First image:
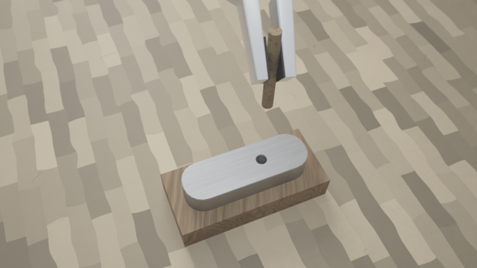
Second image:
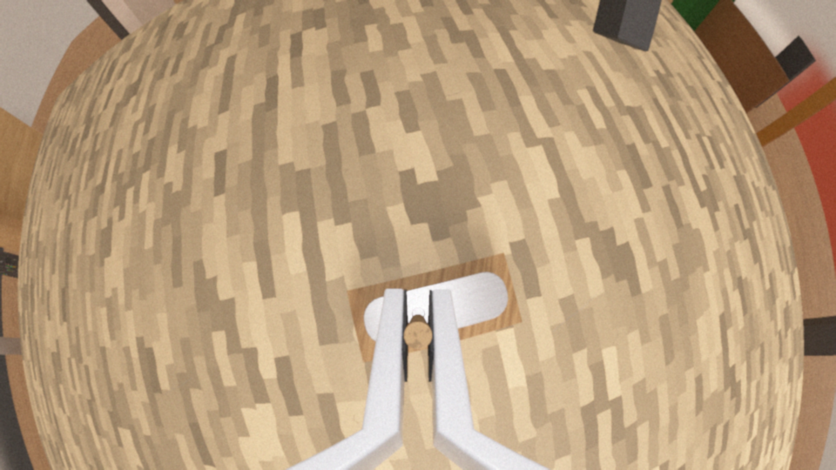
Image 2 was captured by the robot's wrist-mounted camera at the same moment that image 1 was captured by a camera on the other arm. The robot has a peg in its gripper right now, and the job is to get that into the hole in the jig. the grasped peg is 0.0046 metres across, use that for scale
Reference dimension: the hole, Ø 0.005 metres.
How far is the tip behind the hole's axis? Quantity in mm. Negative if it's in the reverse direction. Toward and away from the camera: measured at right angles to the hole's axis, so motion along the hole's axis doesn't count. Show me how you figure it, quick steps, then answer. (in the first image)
Tip at (267, 104), hole at (261, 159)
Gap along the axis ≈ 38.0 mm
Pushed straight in, it lands at (261, 157)
Its miss has a component of 2.1 px away from the viewer
Scale that way ≈ 1.8 px/mm
Offset = 2.1 / 1.8 = 1.2 mm
Final answer: +1.2

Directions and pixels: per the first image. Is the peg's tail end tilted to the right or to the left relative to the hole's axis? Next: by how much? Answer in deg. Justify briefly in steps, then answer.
Tip at (267, 104)
30 mm back along its center line: (273, 48)
If it were straight, that would be at (273, 48)
The difference has a component of 0.1 px to the left
At about 2.93 px/mm, that's 0.1 / 2.93 = 0.0 mm
Its tail end leans asin(0.0 / 30) = 0° that way
Final answer: 0°

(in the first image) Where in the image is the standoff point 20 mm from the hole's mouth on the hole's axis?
(264, 133)

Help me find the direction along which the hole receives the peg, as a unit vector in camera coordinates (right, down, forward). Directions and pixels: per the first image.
[-0.02, 0.59, 0.81]

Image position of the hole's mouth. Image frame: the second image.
(418, 313)

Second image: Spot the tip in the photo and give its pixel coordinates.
(417, 321)

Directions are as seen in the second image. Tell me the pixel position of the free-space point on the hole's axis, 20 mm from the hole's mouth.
(418, 315)

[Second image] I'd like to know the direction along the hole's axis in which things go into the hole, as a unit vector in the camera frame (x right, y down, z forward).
[0.00, 0.22, 0.97]

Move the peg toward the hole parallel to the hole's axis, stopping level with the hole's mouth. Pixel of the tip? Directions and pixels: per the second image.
(417, 316)
